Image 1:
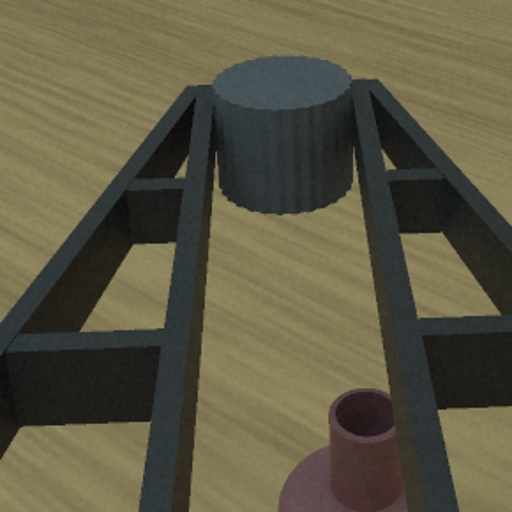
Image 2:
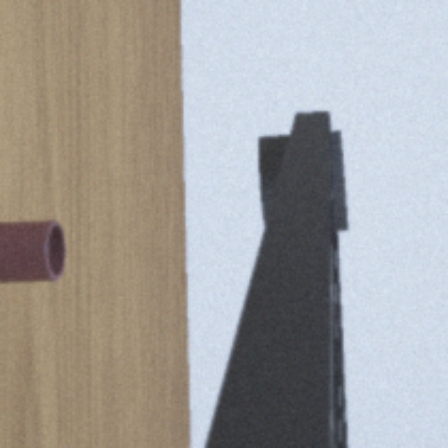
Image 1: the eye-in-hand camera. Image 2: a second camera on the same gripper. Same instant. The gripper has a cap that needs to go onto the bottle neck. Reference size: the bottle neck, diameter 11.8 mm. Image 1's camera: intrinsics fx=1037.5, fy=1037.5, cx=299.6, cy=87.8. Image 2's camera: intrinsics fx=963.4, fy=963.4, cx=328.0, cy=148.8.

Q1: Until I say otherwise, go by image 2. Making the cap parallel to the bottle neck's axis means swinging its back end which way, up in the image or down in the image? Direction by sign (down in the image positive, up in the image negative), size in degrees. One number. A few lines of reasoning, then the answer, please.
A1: Leading end at x=263, y=186
10 mm back along its center line: x=316, y=182
If it were straight, that would be at x=316, y=184
The difference has a component of 1.9 px up in the image
At about 5.38 px/mm, that's 1.9 / 5.38 = 0.4 mm
Its back end leans asin(0.4 / 10) = 2° that way, so its leading end points down in the image
=> 2
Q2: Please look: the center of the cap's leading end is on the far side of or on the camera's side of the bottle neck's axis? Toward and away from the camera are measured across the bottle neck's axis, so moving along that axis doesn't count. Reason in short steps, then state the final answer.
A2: Image 2: leading end at x=263, y=186, bottle neck at x=56, y=250
Image 1: leading end at x=286, y=180, bottle neck at x=366, y=413
Let g be the gap along the axis, d the offset away from image 2's camera, and s the offset downward in image 2
s ≈ -10.5 mm
In image 2 it looks 37.2 mm out along the axis: 0.95 g + 0.32 d + 0.01 s = 37.2
In image 1 it looks -11.4 mm across the axis (right is positive): 0.56 d + 0.83 s = -11.4
Solving: g = 40.9 mm, d = -4.8 mm
=> Camera's side
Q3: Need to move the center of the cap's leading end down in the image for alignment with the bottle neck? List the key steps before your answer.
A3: Leading end at x=263, y=186, bottle neck at x=56, y=250
Gap along the axis ≈ 41.0 mm
Pushed straight on, it lands at x=46, y=195
Its miss has a component of 55.2 px up in the image
Scale that way ≈ 5.26 px/mm
Offset = 55.2 / 5.26 = 10.5 mm
=> Yes
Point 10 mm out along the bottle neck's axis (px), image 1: x=366, y=363
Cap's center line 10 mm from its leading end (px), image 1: x=283, y=116
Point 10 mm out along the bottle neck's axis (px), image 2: x=107, y=248
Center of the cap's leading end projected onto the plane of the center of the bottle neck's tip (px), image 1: x=294, y=403
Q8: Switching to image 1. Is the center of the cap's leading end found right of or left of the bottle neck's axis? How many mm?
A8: 11.3 mm left
